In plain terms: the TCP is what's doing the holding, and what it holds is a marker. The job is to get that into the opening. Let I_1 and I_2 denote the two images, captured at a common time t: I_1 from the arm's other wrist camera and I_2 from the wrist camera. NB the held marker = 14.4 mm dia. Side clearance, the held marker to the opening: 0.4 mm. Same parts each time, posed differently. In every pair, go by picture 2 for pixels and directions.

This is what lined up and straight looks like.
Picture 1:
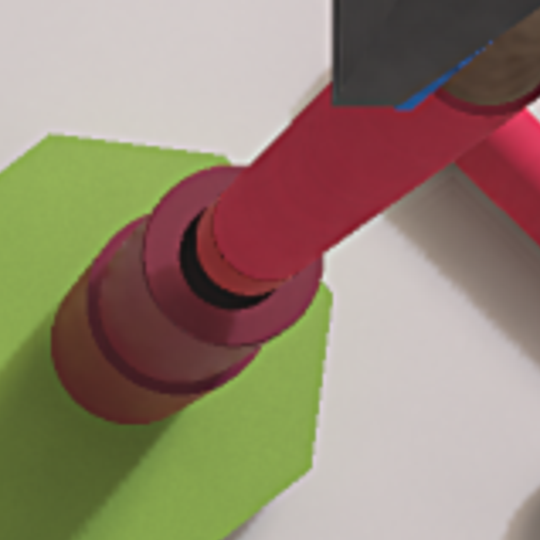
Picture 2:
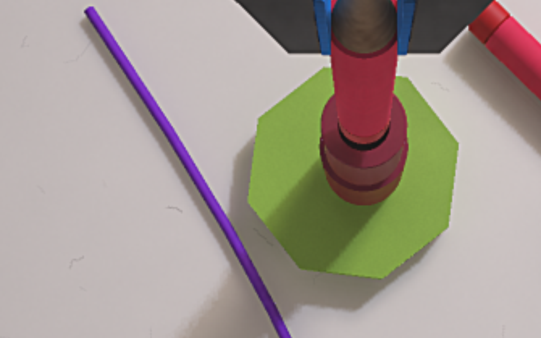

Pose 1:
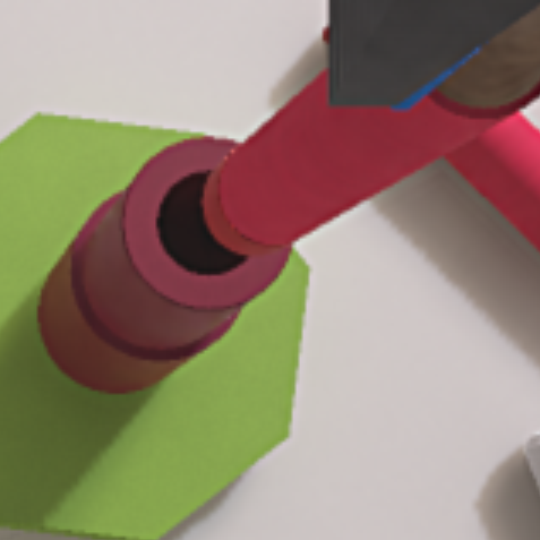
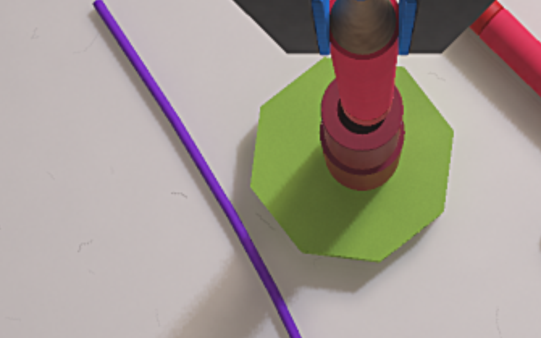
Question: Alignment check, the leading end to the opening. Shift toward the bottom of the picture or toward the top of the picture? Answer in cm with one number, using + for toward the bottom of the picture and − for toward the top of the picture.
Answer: -0.2
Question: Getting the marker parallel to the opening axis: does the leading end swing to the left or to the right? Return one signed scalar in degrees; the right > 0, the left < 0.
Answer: -1
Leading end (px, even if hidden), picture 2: (366, 99)
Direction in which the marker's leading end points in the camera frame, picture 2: [0.01, -0.07, 1.00]
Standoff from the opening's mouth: 1.8 cm

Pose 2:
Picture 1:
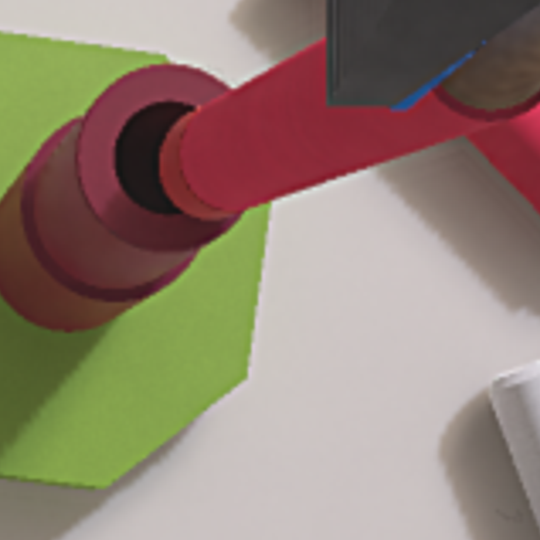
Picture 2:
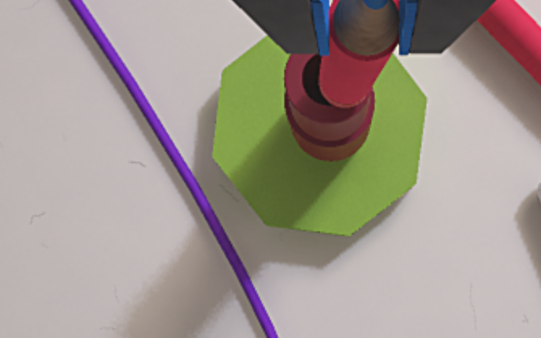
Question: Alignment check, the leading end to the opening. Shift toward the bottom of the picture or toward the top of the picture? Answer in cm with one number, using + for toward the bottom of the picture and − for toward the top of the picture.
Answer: -0.2
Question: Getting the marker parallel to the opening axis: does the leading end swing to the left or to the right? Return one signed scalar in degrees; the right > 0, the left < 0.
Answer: 3
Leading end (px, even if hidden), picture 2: (344, 81)
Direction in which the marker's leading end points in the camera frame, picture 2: [-0.08, -0.14, 0.99]
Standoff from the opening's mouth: 0.4 cm
